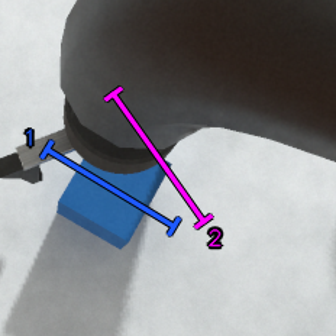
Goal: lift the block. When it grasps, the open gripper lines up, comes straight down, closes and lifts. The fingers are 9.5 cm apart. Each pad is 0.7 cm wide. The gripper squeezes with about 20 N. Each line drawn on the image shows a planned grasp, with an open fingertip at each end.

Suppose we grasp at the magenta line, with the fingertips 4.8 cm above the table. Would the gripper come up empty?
Yes
